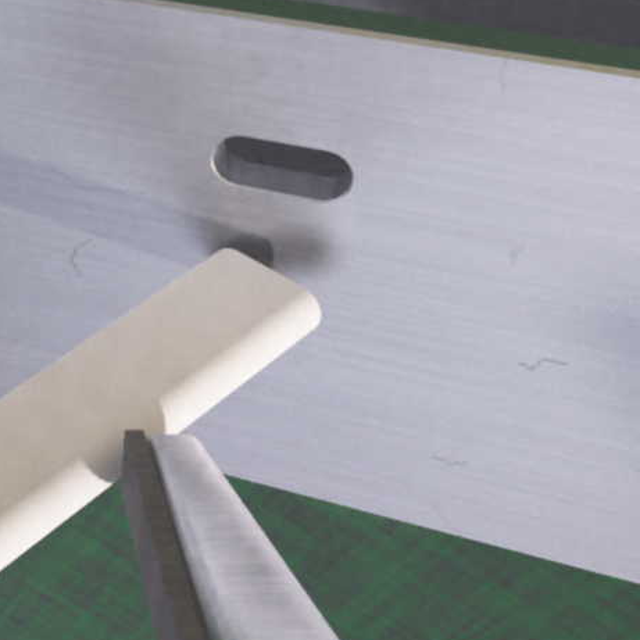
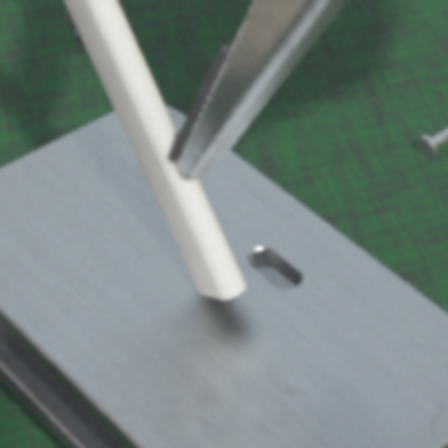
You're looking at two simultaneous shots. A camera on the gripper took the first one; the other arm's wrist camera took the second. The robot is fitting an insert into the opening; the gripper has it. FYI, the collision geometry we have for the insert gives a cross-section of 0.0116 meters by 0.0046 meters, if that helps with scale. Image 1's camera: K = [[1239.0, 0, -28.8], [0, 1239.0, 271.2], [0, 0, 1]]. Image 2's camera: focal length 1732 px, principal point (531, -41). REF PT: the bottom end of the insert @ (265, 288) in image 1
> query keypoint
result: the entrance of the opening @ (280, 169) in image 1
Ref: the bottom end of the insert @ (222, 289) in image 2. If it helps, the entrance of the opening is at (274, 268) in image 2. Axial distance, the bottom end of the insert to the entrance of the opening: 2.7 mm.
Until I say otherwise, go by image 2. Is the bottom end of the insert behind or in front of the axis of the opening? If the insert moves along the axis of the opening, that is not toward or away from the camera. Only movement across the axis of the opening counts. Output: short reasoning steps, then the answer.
Image 2: tip at (222, 289), opening at (274, 268)
Image 1: tip at (265, 288), opening at (280, 169)
Let g be the gap along the axis, d the offset away from image 2's camera, and s the offset to the right in image 2
s ≈ -8.8 mm
In image 2 it looks -2.2 mm out along the axis: 0.75 g + 0.66 d + 0.01 s = -2.2
In image 1 it looks 2.5 mm across the axis (right is positive): -0.93 d + 0.37 s = 2.5
Solving: g = 2.6 mm, d = -6.2 mm
=> in front
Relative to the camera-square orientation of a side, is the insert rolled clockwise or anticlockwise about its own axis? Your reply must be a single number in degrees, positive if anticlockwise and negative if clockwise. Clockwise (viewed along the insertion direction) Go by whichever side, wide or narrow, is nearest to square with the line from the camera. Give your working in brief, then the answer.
Across its tip, its midline runs from (210, 296) to (233, 281)
Square to the camera, that would run from (209, 295) to (235, 282)
So it's rolled about 22° anticlockwise
=> 22
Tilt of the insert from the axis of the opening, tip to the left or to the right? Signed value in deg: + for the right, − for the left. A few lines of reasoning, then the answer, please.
Tip at (222, 289)
30 mm back along its center line: (147, 124)
If it were straight, that would be at (202, 141)
The difference has a component of 54.6 px to the left
At about 6.61 px/mm, that's 54.6 / 6.61 = 8.3 mm
Its rear end leans asin(8.3 / 30) = 16° that way, so its tip points to the right
=> 16
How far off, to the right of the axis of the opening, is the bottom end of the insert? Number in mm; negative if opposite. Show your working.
Tip at (222, 289), opening at (274, 268)
Gap along the axis ≈ 2.7 mm
Pushed straight in, it lands at (224, 301)
Its miss has a component of 54.5 px to the left
Scale that way ≈ 6.19 px/mm
Offset = 54.5 / 6.19 = 8.8 mm
=> -8.8
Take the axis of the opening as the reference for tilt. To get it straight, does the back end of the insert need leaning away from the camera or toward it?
Toward the camera
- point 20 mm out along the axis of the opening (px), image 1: (230, 301)
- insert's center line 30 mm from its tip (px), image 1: (24, 462)
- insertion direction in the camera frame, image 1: [0.37, -0.55, 0.75]
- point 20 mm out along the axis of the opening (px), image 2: (264, 173)
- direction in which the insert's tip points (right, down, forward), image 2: [0.35, 0.91, 0.24]
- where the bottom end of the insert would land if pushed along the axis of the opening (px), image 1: (271, 271)
